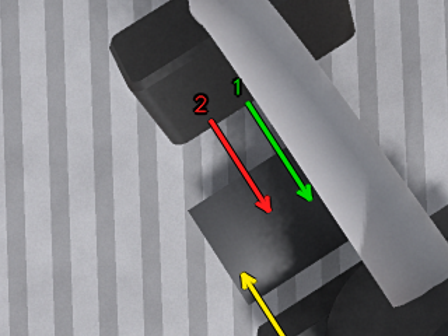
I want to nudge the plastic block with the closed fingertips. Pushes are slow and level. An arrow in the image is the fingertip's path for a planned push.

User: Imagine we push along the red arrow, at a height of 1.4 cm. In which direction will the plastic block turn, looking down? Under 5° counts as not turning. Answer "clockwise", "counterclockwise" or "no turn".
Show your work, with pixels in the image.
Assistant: The push goes from [211, 121] to [268, 210].
In the image, it goes mostly down.
The center of mass is at [274, 220].
The push's line passes through the center of mass.
Pushing down, through the center of mass, slides it with almost no turn.
Answer: no turn
